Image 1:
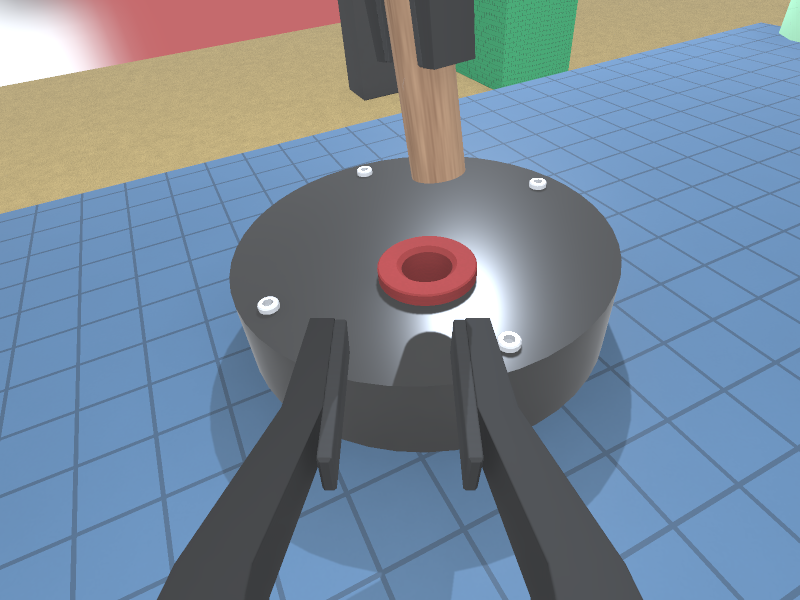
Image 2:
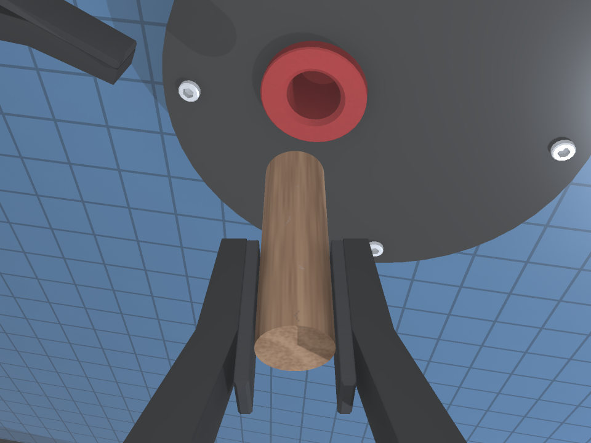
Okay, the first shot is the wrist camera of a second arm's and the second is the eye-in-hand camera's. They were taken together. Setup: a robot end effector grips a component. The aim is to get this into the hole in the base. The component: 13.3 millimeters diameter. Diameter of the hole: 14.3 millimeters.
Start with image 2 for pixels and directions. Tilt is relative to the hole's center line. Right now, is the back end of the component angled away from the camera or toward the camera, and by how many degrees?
Toward the camera, 3 degrees

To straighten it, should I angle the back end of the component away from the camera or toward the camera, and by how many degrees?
Away from the camera, 3 degrees

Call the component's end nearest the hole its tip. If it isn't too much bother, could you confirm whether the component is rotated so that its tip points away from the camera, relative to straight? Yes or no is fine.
Yes

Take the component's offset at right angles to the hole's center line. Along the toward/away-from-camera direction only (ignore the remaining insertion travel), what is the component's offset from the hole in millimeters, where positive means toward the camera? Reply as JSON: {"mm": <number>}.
{"mm": -4}

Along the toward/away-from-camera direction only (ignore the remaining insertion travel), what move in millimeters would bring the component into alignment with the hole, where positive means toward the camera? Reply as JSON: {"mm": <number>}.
{"mm": 4}

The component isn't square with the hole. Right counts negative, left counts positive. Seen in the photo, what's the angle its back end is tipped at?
-8°
